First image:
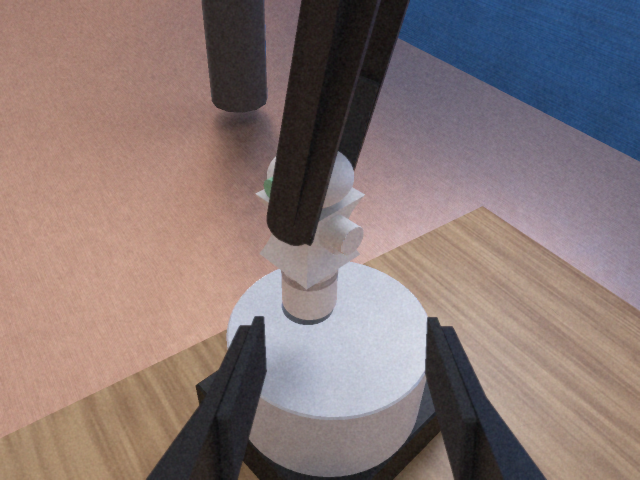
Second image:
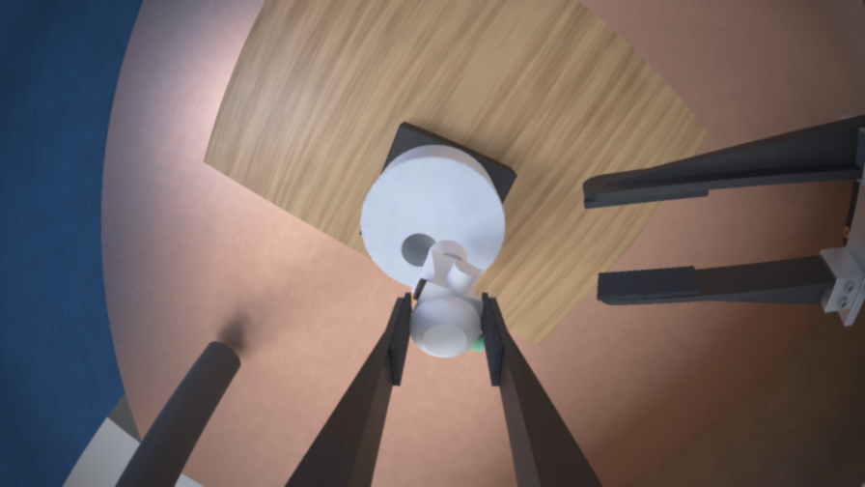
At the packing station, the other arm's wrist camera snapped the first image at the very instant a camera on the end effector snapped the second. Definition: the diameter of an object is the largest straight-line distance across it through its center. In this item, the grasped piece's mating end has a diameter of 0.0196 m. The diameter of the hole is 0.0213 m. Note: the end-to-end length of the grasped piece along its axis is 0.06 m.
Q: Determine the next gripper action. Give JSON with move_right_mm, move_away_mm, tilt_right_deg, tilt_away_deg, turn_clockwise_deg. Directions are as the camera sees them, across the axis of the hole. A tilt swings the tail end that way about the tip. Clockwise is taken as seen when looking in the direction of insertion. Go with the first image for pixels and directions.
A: {"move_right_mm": -0.6, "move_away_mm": 17.1, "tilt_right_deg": 0, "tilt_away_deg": -1, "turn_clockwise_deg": 0}
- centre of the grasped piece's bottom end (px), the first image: (309, 300)
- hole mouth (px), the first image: (307, 305)
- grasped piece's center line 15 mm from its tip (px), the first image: (309, 270)
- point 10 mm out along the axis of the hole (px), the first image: (308, 287)
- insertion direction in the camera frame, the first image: [-0.02, 0.76, 0.65]
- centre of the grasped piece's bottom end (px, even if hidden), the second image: (447, 256)
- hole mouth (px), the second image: (419, 250)
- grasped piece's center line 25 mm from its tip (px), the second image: (446, 284)
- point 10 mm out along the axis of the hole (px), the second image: (418, 259)
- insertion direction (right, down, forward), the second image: [0.04, -0.45, 0.89]
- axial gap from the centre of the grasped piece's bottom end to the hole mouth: 21 mm
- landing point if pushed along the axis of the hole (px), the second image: (447, 239)
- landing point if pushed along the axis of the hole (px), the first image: (308, 337)

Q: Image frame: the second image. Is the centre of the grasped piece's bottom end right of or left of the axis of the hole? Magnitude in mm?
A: 15 mm right

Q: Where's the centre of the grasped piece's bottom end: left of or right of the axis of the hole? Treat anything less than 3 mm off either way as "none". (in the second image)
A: right
